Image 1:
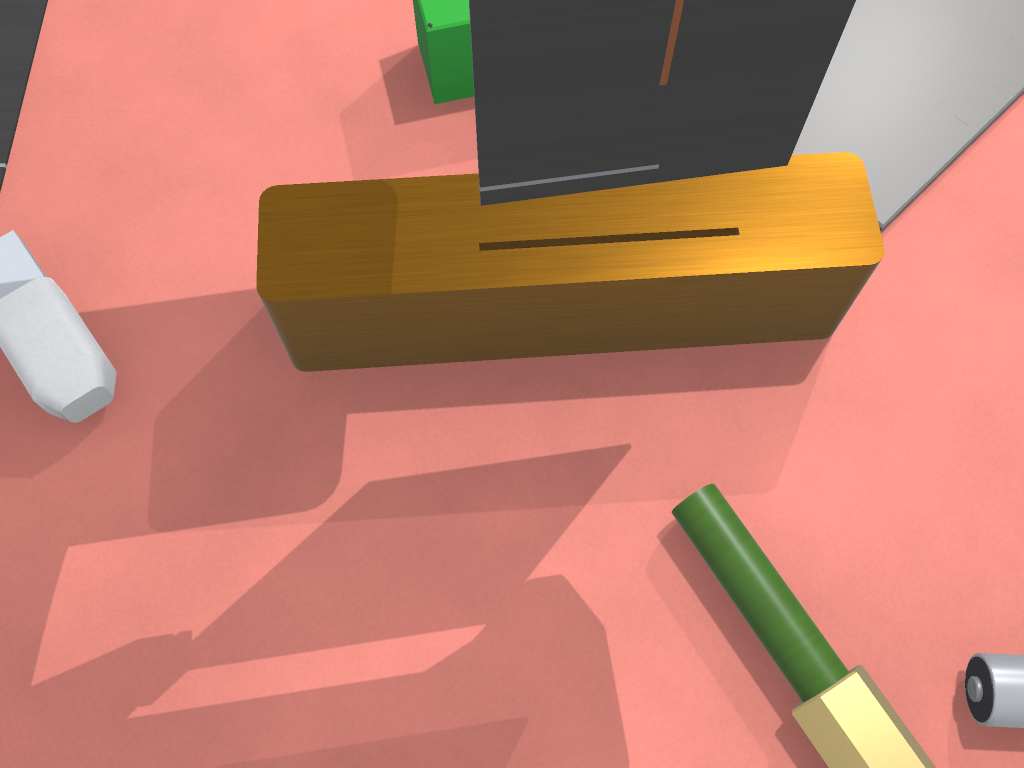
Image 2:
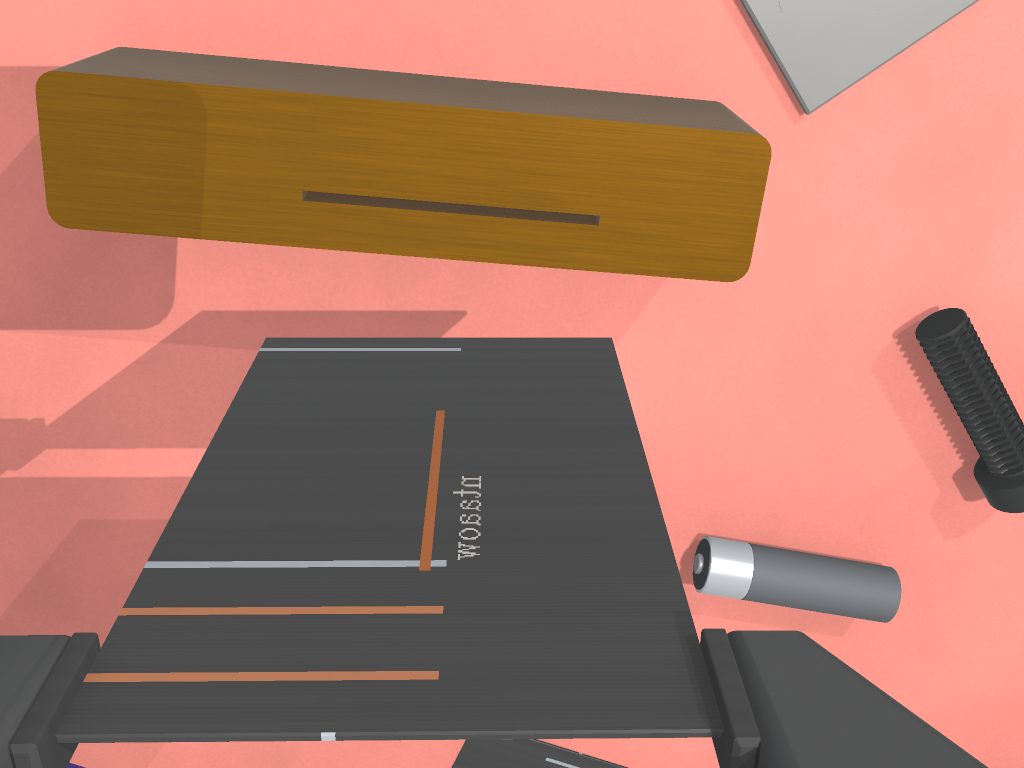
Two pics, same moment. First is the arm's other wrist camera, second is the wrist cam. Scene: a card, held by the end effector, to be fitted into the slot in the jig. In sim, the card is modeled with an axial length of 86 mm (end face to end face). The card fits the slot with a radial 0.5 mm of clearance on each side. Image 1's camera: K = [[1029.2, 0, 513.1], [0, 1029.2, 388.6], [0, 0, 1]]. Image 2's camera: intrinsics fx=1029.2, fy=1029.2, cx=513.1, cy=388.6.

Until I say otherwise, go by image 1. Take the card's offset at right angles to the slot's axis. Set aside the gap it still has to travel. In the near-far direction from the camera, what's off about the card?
It's too near the camera.

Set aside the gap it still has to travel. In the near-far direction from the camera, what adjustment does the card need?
Move it farther from the camera.

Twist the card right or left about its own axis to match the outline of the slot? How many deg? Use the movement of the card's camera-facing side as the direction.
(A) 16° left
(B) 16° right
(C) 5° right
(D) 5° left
D

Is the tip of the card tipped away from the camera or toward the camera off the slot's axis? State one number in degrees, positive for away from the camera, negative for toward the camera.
0

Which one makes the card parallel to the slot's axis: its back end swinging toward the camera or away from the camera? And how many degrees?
0°
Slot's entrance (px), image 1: (609, 239)
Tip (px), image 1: (634, 184)
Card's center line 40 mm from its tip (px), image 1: (666, 17)
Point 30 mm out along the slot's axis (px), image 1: (623, 153)
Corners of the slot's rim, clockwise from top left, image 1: (481, 242), (736, 227), (737, 235), (481, 250)
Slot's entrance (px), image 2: (452, 208)
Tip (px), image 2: (439, 339)
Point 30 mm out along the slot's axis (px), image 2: (445, 257)
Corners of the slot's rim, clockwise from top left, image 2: (305, 190), (597, 215), (596, 225), (304, 200)
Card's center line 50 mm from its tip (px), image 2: (419, 505)
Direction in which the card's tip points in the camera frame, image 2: [-0.02, -0.42, 0.91]
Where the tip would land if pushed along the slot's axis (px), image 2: (448, 266)
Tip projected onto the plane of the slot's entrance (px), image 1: (615, 286)
